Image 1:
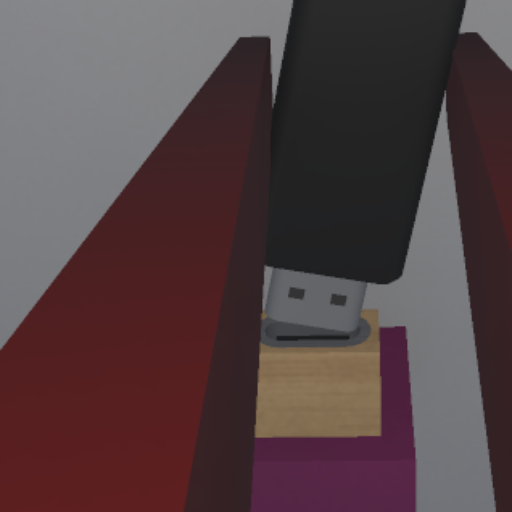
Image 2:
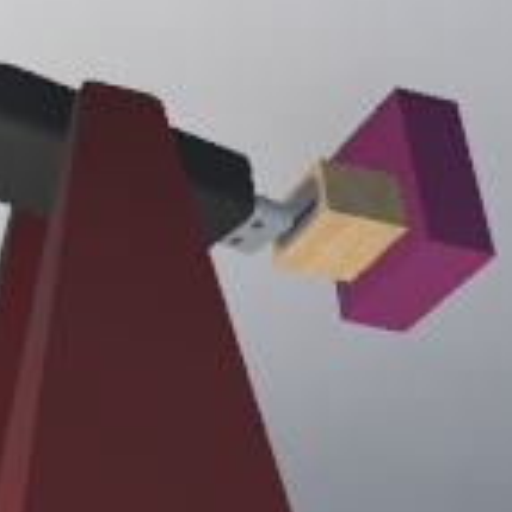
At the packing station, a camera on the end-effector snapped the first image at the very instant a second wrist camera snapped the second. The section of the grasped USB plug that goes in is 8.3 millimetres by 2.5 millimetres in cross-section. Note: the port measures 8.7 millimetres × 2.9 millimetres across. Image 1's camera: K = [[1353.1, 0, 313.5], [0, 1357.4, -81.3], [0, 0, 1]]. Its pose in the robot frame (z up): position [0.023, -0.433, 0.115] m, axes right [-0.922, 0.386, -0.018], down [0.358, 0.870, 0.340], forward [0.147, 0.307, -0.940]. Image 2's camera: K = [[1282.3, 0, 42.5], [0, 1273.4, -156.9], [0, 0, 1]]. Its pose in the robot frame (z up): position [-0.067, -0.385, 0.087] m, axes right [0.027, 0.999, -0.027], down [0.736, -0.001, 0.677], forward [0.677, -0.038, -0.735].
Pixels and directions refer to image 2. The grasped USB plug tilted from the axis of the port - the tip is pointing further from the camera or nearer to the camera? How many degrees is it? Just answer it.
further, 10°
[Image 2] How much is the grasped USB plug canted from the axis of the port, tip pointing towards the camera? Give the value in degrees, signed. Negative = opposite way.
-10
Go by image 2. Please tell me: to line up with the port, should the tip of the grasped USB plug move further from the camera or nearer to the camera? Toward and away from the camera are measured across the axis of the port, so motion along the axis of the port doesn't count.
further
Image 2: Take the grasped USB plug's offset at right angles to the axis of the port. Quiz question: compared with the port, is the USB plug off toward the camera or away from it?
Toward it
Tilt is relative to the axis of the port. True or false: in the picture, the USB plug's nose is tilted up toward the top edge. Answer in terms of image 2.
False
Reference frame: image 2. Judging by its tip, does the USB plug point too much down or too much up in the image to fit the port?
down
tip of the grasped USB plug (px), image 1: (311, 319)
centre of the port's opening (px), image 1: (312, 330)
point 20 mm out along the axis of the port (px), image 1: (306, 133)
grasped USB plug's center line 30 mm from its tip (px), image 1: (376, 9)
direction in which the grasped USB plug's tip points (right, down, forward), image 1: [-0.17, 0.92, 0.34]
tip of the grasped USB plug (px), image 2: (271, 231)
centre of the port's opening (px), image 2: (297, 212)
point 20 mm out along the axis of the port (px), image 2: (121, 173)
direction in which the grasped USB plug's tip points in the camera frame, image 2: [0.85, 0.40, 0.34]
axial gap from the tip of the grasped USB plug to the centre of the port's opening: 0.34 cm
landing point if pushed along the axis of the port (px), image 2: (300, 237)
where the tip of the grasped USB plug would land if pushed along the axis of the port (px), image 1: (312, 351)
